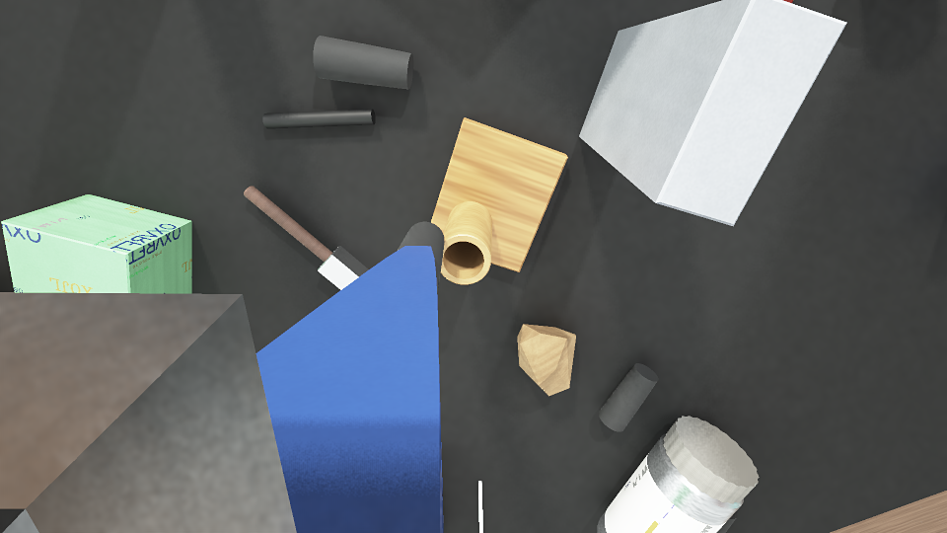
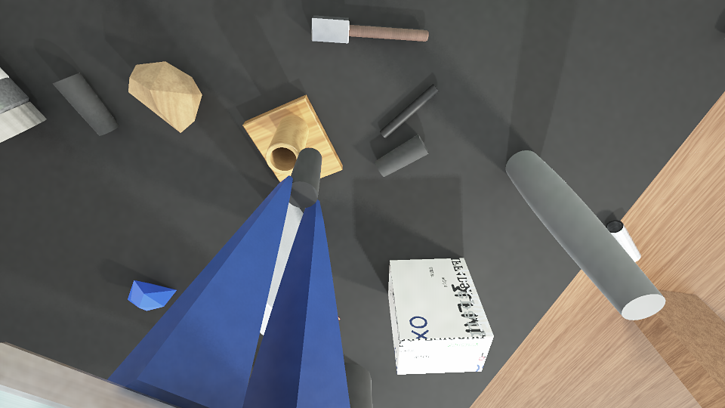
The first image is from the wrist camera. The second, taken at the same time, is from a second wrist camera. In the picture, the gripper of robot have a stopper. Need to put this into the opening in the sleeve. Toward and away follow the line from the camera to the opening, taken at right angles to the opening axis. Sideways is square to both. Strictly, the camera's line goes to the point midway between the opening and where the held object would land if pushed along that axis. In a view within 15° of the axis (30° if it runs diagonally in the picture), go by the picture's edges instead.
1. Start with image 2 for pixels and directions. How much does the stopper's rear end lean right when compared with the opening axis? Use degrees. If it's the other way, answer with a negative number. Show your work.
Tip at [310, 158]
30 mm back along its center line: [302, 189]
If it were straight, that would be at [303, 187]
The difference has a component of 0.5 px left
At about 2.14 px/mm, that's 0.5 / 2.14 = 0.2 mm
Its rear end leans asin(0.2 / 30) = 0° that way
Answer: 0
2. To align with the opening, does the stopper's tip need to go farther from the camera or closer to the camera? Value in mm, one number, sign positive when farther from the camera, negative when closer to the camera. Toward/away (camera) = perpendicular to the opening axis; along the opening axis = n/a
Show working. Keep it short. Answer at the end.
Image 2: tip at [310, 158], opening at [283, 159]
Image 1: tip at [425, 239], opening at [463, 260]
Let g be the gap along the axis, d the offset away from image 2's camera, and s the offset to the right in image 2
s ≈ 13.7 mm
In image 2 it looks -5.6 mm out along the axis: 0.5 g + 0.86 d - 0.06 s = -5.6
In image 1 it looks -4.8 mm out along the axis: 0.41 g - 0.57 d - 0.71 s = -4.8
Solving: g = 2.4 mm, d = -6.9 mm
Answer: +6.9
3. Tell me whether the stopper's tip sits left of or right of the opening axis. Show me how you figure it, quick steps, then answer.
Tip at [310, 158], opening at [283, 159]
Gap along the axis ≈ 2.5 mm
Pushed straight in, it lands at [310, 156]
Its miss has a component of 25.4 px right
Scale that way ≈ 1.85 px/mm
Offset = 25.4 / 1.85 = 13.7 mm
Answer: Right
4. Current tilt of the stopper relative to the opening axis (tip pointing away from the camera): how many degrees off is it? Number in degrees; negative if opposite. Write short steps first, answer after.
If it were straight, the stopper would be seen about 29° from end-on
It's seen about 30° from end-on
Its rear end leans 30 - 29 = 1° farther from the camera, so its tip points closer to the camera
Answer: -1
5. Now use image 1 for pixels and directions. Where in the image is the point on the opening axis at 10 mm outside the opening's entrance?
[461, 272]
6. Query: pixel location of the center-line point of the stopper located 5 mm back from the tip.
[423, 244]
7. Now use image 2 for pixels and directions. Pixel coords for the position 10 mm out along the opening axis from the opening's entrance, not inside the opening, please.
[280, 168]
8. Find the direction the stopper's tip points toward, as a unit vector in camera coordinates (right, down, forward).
[-0.02, -0.59, 0.81]
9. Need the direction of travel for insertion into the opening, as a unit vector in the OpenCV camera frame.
[-0.03, -0.57, 0.82]
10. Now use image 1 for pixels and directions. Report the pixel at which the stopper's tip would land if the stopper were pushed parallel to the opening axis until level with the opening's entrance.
[426, 237]
